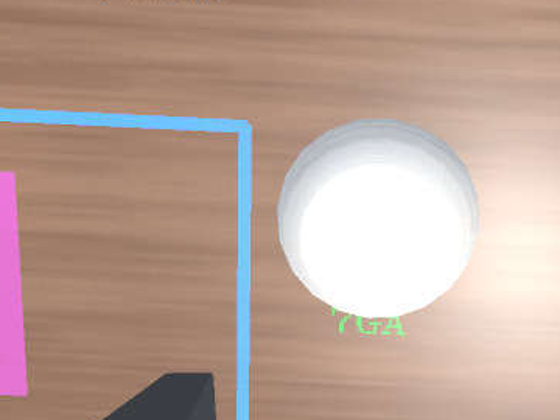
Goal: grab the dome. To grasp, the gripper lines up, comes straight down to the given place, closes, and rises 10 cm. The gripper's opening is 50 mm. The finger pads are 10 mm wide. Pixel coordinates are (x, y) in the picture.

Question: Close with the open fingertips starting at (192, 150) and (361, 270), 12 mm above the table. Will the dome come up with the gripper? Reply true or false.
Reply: false
